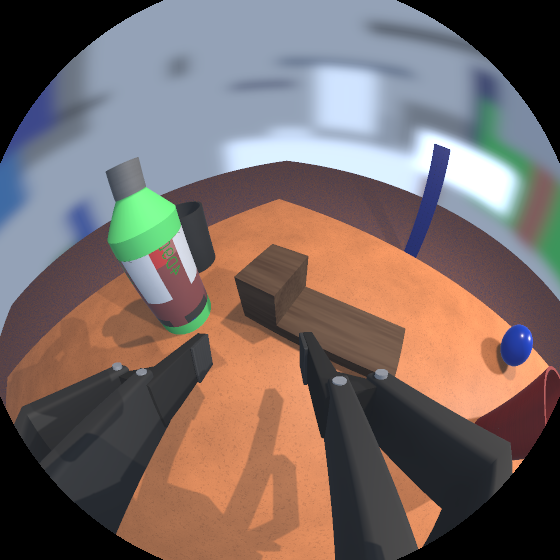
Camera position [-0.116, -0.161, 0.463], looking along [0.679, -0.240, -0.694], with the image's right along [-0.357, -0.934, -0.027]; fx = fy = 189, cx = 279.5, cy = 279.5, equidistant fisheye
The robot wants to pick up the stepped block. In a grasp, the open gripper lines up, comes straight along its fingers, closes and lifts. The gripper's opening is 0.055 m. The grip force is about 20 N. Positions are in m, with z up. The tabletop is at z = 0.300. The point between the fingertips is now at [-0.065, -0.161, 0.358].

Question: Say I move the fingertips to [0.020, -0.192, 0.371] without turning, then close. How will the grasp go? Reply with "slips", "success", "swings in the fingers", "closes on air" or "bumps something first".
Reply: closes on air

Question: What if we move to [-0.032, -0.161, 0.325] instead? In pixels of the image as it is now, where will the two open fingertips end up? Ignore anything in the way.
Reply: [217, 333] and [280, 332]
